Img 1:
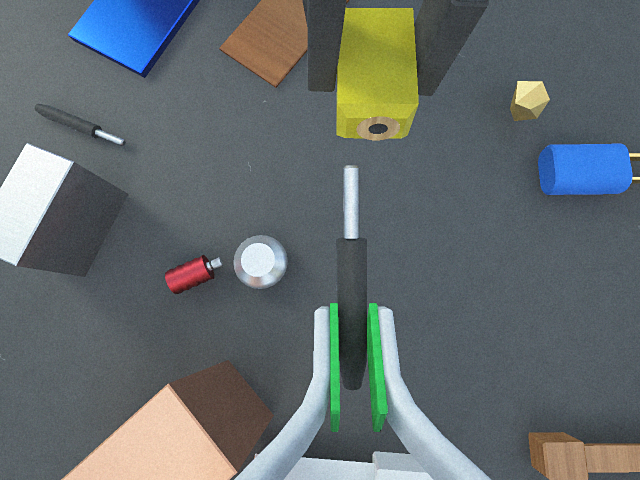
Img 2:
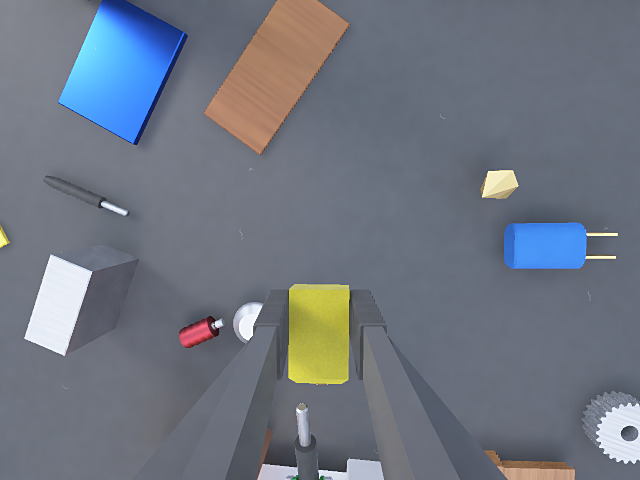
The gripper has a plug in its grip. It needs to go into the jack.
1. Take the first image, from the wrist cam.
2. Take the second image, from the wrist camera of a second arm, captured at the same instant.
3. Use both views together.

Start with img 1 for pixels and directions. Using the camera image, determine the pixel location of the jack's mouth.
(378, 128)
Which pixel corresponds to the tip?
(351, 165)
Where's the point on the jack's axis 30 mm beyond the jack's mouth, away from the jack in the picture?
(380, 247)
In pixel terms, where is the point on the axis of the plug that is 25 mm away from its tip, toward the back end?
(351, 267)
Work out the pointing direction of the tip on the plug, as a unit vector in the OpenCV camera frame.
[-0.02, -0.98, -0.18]
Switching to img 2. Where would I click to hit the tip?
(301, 406)
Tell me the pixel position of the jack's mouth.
(322, 378)
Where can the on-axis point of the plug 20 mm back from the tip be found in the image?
(305, 446)
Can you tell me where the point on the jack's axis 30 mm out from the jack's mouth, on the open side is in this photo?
(321, 469)
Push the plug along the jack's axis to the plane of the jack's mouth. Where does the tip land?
(302, 377)
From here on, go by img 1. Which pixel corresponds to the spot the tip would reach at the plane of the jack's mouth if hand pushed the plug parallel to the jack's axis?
(351, 129)
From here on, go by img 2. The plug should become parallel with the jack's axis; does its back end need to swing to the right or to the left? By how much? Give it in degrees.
4° left
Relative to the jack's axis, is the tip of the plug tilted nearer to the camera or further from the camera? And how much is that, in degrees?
27° nearer
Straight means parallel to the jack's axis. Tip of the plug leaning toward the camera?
Yes
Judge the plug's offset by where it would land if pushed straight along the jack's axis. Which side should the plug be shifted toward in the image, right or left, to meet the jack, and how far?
Right, 6.5 mm
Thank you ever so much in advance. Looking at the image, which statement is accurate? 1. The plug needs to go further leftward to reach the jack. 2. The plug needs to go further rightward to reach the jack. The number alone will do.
2
